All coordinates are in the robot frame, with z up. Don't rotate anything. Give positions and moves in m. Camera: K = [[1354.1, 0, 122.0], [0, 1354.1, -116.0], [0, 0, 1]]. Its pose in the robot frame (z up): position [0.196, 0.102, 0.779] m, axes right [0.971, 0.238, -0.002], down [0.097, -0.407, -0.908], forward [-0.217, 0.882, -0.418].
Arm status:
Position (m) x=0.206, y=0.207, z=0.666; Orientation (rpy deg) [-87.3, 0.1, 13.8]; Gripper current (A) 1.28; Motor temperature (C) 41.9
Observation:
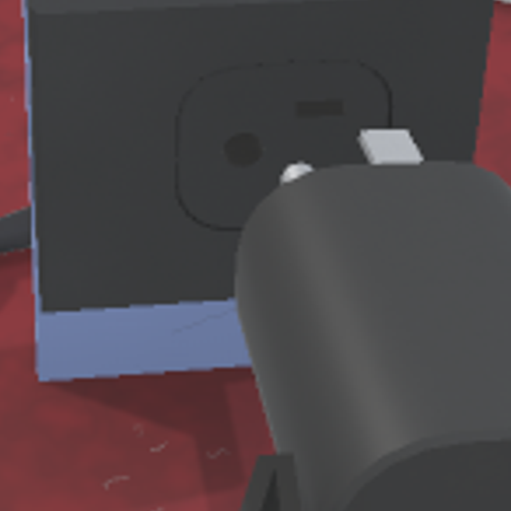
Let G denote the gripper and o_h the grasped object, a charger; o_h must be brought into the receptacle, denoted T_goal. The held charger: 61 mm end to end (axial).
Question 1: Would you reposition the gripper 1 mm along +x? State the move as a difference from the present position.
x=0.001, y=0.000, z=0.000
